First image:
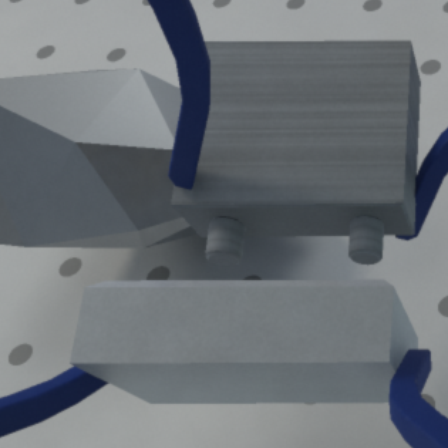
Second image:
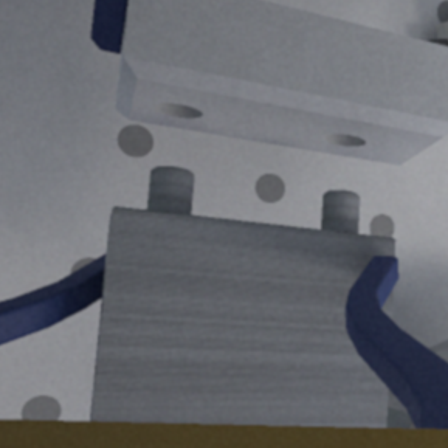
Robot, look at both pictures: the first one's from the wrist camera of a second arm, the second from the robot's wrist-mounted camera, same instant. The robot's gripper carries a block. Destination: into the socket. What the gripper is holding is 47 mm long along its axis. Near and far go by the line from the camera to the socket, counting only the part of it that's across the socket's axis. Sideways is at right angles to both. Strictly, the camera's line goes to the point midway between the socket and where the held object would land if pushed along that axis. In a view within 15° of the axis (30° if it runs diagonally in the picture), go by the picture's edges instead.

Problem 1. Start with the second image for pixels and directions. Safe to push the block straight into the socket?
Yes. It's lined up and straight, so push it straight in.
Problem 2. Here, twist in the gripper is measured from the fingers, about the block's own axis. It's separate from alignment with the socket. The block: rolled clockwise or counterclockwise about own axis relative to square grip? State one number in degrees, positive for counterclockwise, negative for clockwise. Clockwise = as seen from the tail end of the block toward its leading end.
-30.4
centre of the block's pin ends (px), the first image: [294, 259]
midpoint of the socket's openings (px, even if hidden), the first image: [289, 306]
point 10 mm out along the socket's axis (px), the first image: [294, 259]
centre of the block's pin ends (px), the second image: [261, 182]
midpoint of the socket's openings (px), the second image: [265, 126]
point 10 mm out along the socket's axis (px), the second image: [261, 182]
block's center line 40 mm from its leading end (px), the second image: [244, 416]
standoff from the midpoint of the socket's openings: 10 mm
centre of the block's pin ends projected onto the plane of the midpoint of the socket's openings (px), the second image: [266, 126]
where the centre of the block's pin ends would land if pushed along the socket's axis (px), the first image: [289, 306]
